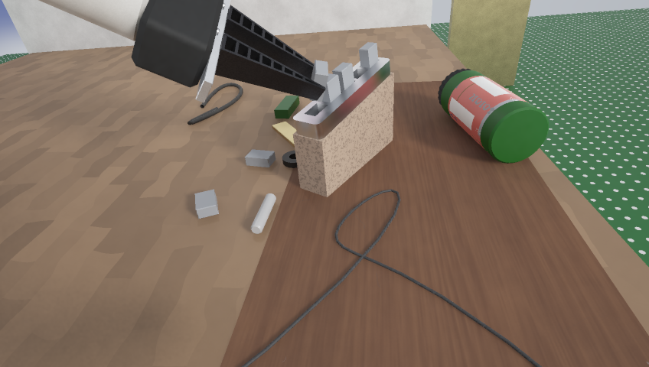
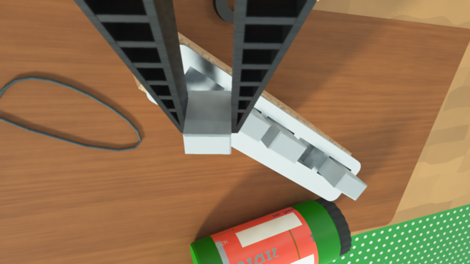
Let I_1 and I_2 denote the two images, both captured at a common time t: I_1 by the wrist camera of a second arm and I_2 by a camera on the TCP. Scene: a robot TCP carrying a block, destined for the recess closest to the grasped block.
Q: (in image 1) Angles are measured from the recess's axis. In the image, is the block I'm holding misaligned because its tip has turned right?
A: No
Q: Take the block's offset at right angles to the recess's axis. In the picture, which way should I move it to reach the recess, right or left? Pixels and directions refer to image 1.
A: left
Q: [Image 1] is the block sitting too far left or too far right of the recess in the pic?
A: too far right
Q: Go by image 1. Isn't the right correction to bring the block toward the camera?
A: Yes
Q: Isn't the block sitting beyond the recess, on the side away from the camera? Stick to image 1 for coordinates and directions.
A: Yes
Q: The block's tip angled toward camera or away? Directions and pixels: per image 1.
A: away
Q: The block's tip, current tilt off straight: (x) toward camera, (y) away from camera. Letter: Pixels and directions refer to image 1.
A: y
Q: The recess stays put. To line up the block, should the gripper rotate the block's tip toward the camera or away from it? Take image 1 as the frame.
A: Rotate the tip 16° toward the camera.
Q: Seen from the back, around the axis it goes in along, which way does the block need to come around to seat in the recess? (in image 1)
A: Clockwise
